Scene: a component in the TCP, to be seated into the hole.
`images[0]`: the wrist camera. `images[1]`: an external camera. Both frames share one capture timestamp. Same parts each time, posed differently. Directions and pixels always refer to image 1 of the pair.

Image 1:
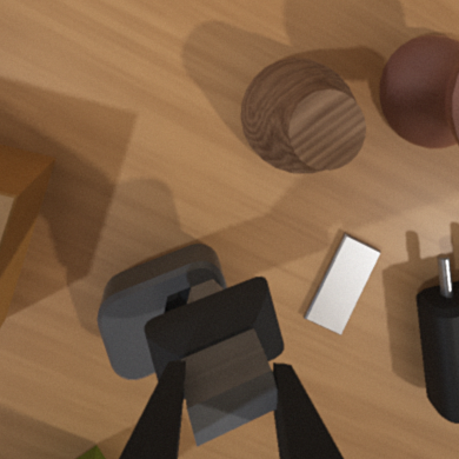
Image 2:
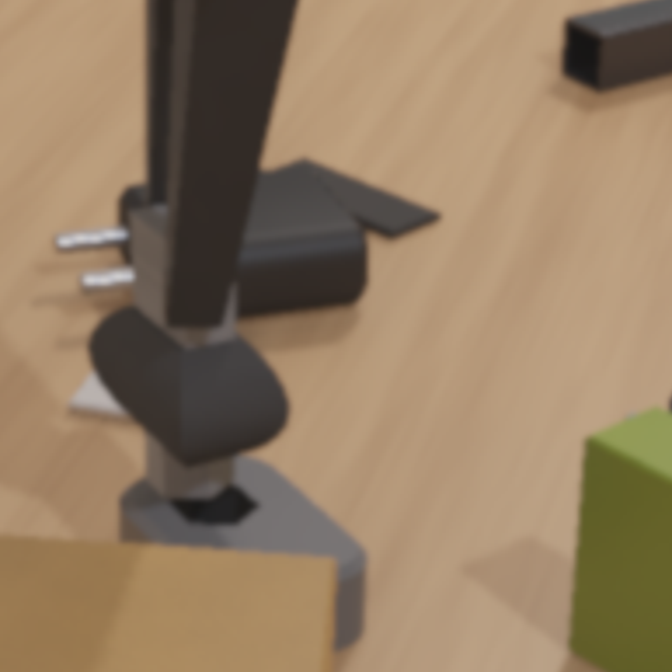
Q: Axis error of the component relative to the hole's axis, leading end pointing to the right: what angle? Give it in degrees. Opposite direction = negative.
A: -3

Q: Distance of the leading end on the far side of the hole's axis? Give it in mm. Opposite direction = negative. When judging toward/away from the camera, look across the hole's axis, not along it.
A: -2
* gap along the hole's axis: 1 mm

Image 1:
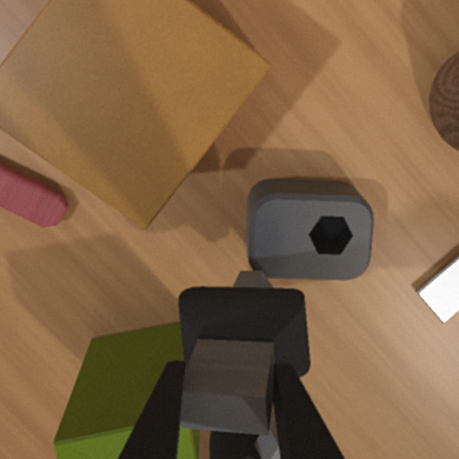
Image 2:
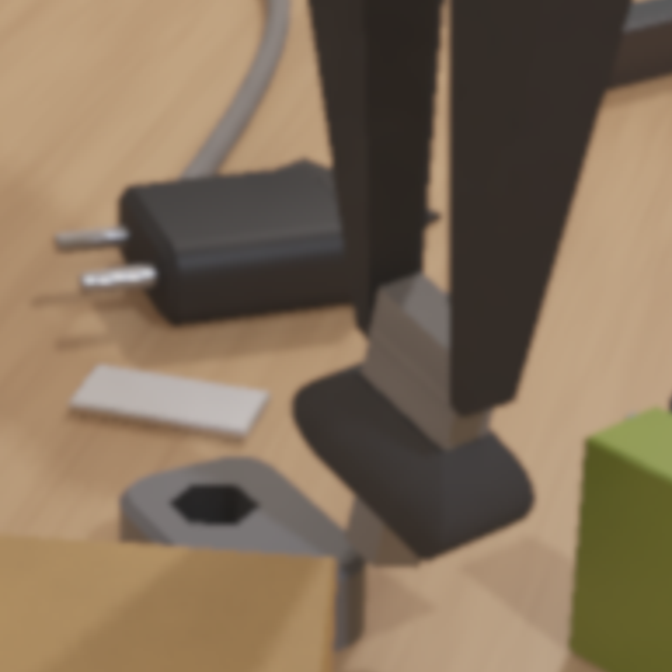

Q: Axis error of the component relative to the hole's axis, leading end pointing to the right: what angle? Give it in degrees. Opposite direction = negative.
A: 14

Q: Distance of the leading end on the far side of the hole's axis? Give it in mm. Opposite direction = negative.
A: 7
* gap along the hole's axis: 2 mm
